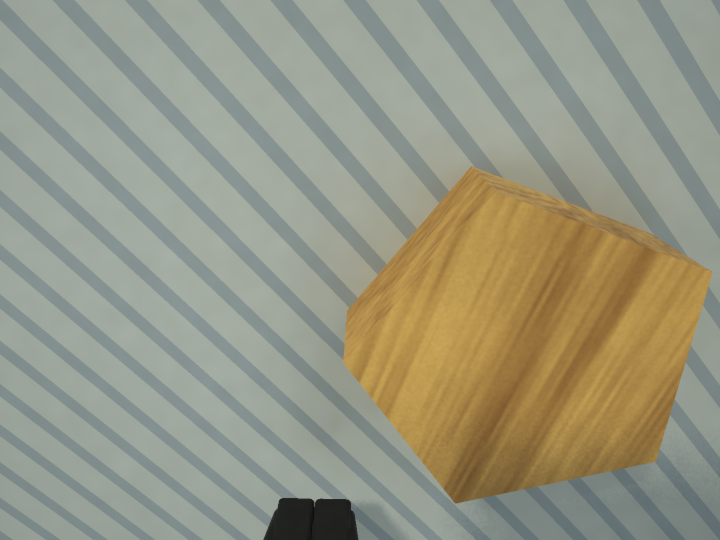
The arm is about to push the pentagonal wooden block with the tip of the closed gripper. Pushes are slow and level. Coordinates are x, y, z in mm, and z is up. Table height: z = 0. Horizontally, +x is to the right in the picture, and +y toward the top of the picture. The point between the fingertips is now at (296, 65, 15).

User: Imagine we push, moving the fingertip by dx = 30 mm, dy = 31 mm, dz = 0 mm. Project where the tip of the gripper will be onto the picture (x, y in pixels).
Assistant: (448, 405)

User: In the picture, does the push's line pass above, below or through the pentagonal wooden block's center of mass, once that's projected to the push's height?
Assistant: Through it

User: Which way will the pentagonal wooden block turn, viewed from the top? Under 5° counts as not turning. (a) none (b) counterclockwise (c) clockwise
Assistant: a

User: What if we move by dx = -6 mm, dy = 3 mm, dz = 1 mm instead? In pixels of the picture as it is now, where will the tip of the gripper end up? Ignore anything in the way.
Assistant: (287, 505)
